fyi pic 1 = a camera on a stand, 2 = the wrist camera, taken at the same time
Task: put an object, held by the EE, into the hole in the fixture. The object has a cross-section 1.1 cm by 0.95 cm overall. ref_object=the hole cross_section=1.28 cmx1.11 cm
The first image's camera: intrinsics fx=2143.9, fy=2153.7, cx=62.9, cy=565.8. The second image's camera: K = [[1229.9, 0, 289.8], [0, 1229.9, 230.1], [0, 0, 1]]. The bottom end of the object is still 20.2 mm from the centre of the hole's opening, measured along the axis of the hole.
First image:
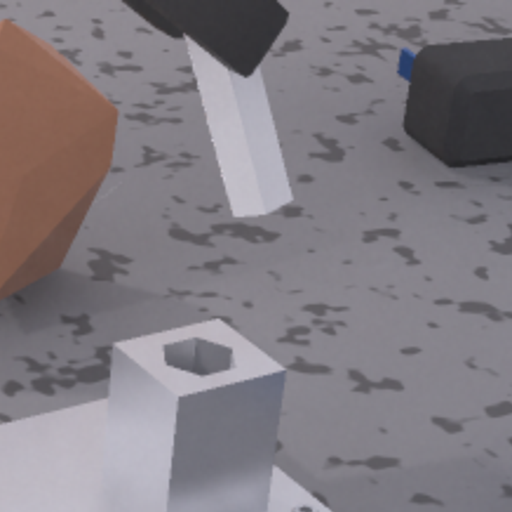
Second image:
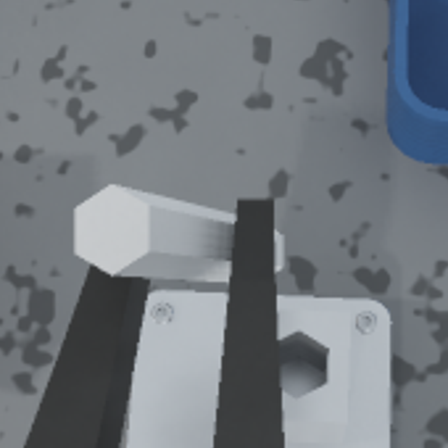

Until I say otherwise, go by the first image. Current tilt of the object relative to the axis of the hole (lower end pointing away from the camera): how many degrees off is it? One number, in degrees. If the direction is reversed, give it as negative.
-2
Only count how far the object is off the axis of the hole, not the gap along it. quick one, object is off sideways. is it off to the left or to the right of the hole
to the right
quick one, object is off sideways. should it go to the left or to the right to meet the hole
to the left
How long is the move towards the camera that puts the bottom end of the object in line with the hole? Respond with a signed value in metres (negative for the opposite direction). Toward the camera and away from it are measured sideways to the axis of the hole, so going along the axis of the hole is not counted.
0.0153
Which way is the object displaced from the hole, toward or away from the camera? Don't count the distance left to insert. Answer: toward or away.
away
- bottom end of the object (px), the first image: (261, 202)
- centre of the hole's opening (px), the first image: (199, 356)
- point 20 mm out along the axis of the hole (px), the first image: (212, 240)
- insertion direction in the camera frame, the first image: [-0.06, 0.83, 0.56]
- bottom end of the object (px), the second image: (256, 251)
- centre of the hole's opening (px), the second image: (297, 364)
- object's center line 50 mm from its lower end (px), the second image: (150, 235)
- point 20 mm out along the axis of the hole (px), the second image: (298, 339)
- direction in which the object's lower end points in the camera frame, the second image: [0.25, 0.06, 0.97]
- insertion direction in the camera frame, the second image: [0.00, 0.31, 0.95]
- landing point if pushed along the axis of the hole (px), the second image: (258, 284)
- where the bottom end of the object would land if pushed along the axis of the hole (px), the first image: (247, 317)
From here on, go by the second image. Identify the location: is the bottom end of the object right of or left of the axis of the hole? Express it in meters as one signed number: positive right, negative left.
-0.0072
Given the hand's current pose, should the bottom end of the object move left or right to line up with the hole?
right
